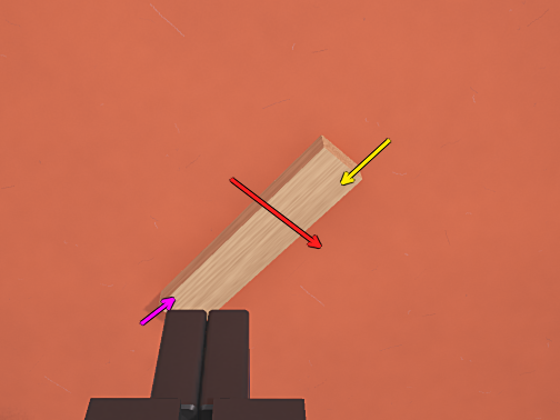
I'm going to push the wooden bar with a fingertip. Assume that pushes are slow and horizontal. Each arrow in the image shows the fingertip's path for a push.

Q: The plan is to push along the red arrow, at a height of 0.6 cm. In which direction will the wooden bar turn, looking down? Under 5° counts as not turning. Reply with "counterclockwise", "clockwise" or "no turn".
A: clockwise
